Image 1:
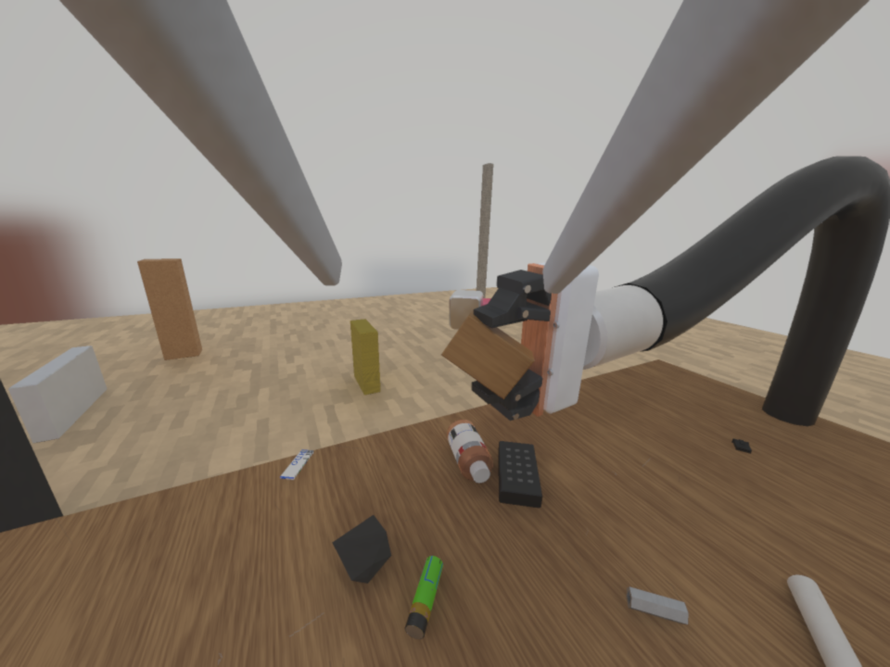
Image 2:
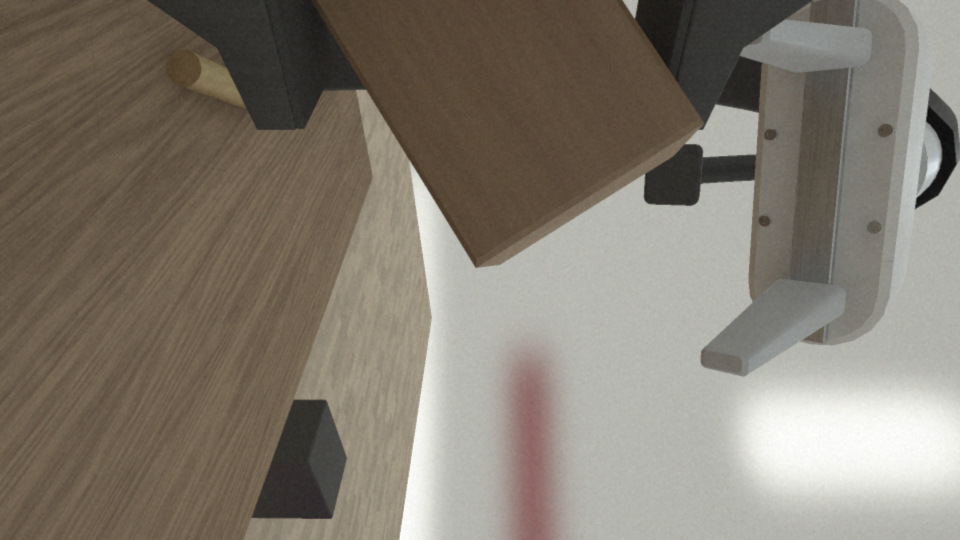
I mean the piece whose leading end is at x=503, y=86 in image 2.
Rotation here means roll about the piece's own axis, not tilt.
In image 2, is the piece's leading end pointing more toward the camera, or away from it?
away

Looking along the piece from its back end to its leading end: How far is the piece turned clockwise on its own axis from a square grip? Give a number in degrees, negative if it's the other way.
-32
